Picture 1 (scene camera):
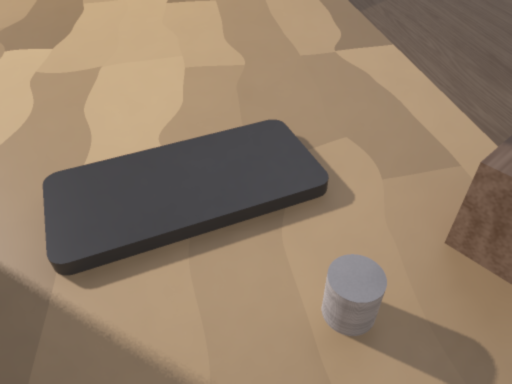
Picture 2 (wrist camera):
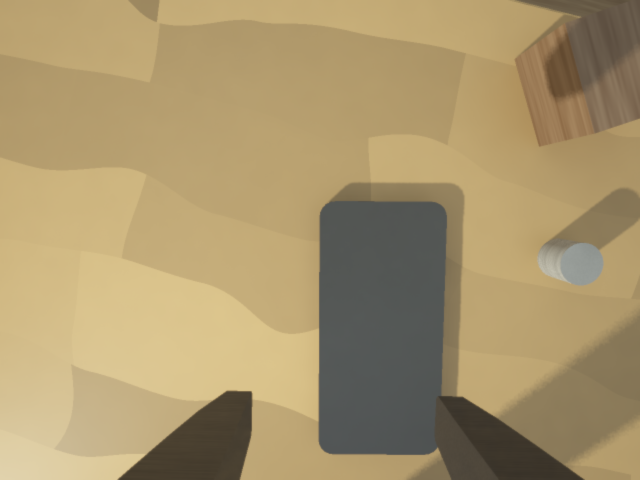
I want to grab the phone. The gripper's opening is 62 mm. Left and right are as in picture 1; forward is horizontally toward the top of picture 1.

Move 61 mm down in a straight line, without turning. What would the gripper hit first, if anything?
Nothing
